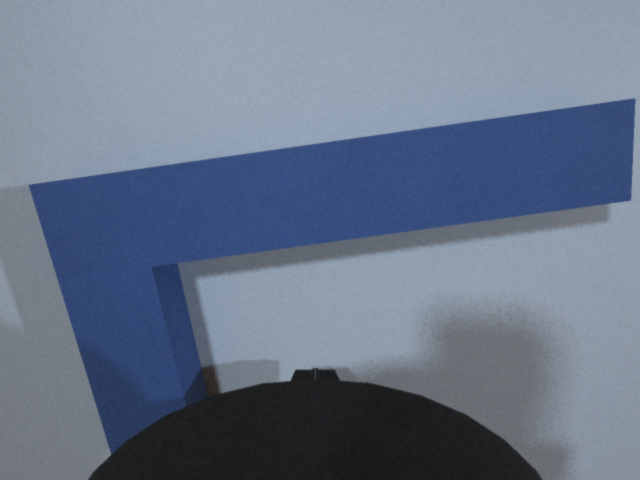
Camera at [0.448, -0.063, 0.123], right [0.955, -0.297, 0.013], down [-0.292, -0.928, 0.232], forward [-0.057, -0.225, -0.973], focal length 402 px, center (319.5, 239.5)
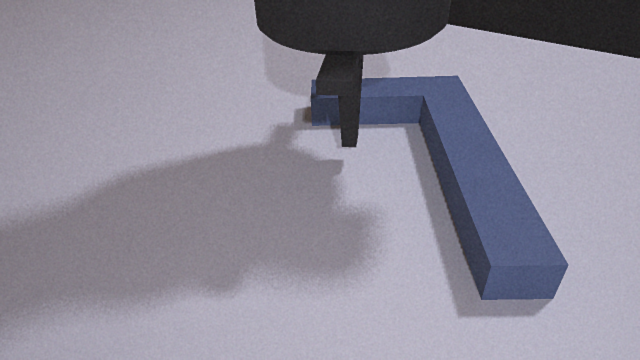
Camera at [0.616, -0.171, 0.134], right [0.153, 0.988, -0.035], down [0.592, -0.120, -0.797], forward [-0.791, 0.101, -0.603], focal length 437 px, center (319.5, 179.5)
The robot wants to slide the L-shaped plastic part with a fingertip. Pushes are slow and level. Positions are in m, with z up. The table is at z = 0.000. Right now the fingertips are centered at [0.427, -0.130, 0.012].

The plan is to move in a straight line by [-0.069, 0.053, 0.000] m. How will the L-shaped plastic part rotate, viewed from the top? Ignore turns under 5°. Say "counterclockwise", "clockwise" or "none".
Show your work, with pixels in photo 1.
The push goes from [315, 378] to [33, 288].
In photo 1, it goes mostly left.
The center of mass is at [273, 244].
The push's line passes below the center of mass.
Pushing left, below the center of mass, turns it clockwise.
Answer: clockwise

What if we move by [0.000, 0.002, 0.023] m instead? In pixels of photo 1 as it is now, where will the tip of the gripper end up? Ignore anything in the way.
[312, 422]

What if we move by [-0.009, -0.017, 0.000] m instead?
[302, 431]
